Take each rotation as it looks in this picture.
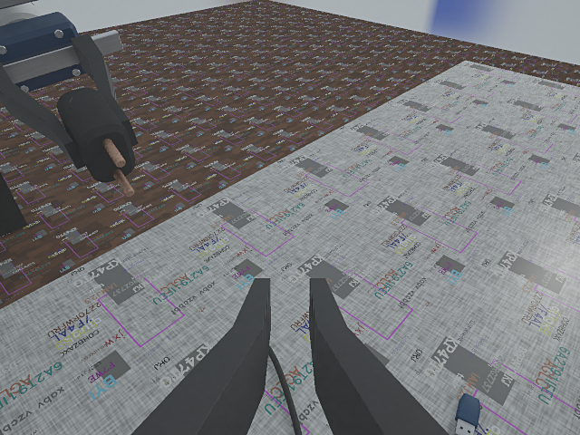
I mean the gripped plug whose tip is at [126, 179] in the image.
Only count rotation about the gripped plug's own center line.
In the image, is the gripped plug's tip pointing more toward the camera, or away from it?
toward
